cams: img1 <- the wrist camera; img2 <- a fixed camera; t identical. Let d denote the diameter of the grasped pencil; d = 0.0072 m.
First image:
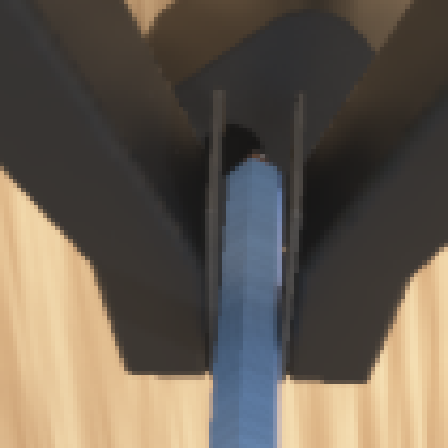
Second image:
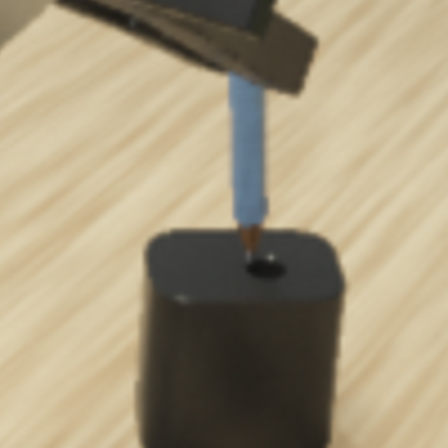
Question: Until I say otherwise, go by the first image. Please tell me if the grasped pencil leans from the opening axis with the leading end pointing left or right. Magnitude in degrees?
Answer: left, 2°

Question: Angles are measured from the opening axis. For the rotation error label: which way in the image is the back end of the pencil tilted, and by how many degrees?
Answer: Right, 2°

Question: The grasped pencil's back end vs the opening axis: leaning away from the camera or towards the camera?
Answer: towards

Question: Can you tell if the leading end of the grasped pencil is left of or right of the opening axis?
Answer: right

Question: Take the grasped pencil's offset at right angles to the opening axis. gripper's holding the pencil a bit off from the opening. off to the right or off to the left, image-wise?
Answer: to the right
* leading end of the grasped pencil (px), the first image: (256, 153)
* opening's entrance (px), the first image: (231, 152)
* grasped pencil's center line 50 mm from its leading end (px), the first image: (249, 316)
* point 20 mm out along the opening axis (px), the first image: (219, 224)
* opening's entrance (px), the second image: (266, 268)
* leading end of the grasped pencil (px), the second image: (251, 262)
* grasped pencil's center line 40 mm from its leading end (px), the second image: (247, 93)
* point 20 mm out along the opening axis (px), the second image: (273, 182)
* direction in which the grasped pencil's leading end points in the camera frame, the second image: [0.03, 0.90, 0.43]
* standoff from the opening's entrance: 0.2 mm
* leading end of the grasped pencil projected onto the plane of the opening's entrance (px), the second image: (251, 263)
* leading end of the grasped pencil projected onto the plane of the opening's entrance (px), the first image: (256, 152)

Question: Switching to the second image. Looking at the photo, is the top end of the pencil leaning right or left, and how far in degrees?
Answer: Left, 5°

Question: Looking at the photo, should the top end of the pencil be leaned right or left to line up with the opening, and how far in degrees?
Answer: Right, 5°
